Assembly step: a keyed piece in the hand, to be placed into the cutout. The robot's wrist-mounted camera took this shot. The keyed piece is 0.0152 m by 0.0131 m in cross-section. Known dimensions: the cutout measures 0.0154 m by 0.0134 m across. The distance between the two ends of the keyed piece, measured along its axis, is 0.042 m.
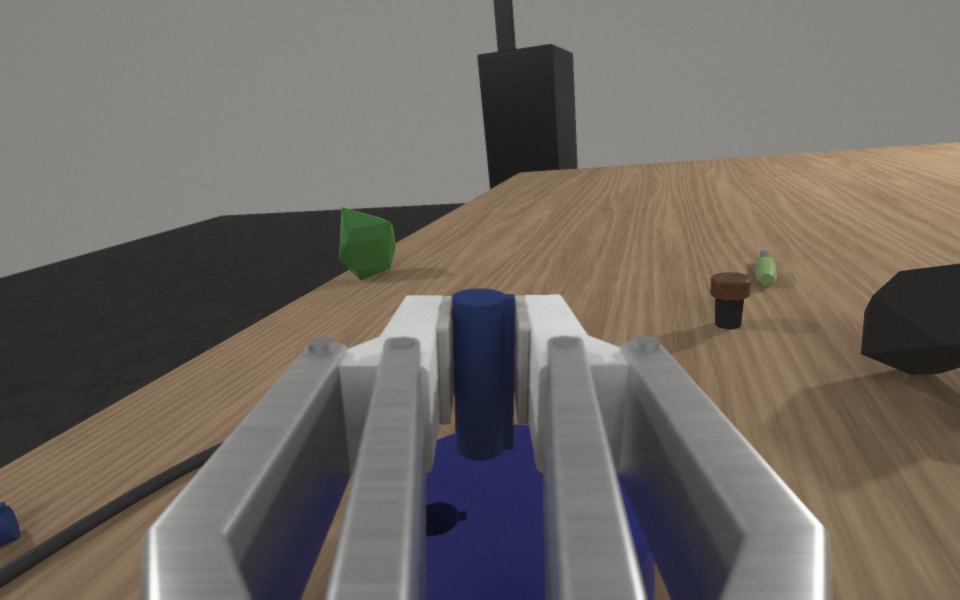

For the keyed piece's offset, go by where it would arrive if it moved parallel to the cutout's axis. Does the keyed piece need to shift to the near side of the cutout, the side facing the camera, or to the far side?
far
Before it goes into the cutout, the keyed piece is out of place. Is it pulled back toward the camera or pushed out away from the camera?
Pulled back
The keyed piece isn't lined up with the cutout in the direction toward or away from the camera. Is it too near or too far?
Too near
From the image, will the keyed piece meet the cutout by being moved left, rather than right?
Yes
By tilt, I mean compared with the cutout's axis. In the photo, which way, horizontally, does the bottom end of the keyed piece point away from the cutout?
Left
